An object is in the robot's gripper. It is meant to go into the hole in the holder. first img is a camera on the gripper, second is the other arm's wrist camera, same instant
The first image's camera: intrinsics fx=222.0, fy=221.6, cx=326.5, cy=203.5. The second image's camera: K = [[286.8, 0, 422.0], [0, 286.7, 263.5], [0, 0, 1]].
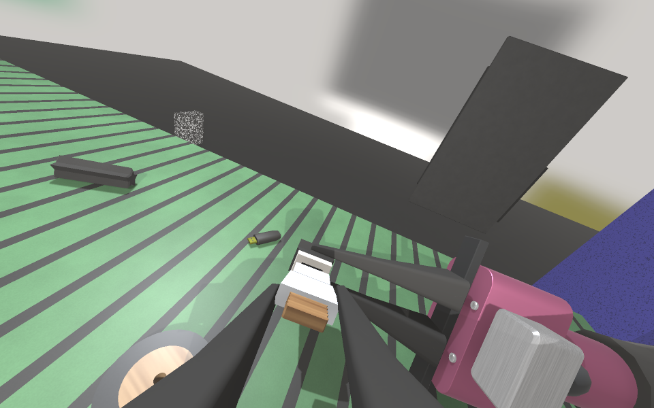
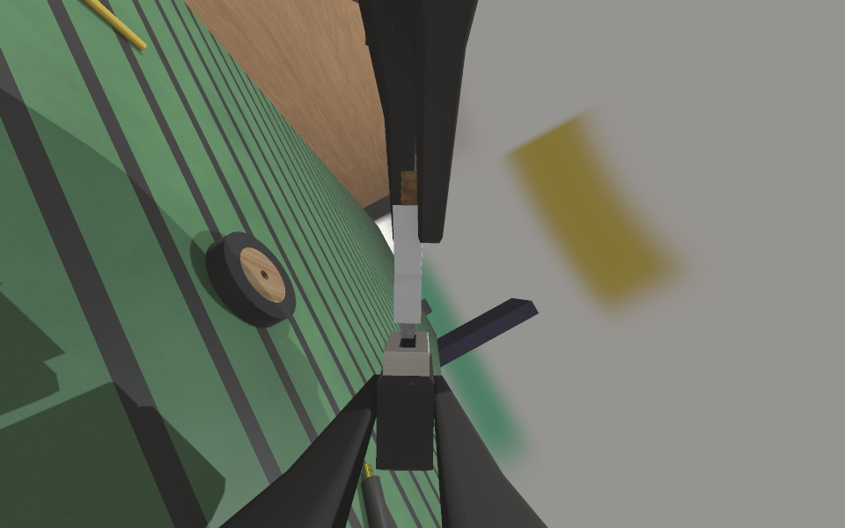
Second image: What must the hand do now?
It's lined up and straight, so guide it straight in.
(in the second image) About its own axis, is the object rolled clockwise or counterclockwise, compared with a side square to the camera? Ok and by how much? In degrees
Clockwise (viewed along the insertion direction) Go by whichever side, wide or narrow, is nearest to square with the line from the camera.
2° clockwise
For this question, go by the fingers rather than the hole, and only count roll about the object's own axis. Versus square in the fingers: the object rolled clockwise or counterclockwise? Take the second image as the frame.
clockwise
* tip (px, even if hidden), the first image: (310, 271)
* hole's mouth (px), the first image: (310, 270)
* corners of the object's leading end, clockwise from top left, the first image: (303, 265), (319, 271), (317, 277), (301, 271)
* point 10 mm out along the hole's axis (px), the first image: (310, 276)
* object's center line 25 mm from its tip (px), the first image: (308, 288)
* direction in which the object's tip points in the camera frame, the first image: [-0.04, -0.03, 1.00]
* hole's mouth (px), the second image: (408, 340)
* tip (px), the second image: (408, 333)
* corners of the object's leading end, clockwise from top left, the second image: (403, 329), (414, 329), (413, 338), (401, 338)
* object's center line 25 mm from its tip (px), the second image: (409, 258)
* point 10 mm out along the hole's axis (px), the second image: (408, 310)
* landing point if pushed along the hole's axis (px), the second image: (408, 340)
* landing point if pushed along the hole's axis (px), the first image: (310, 269)
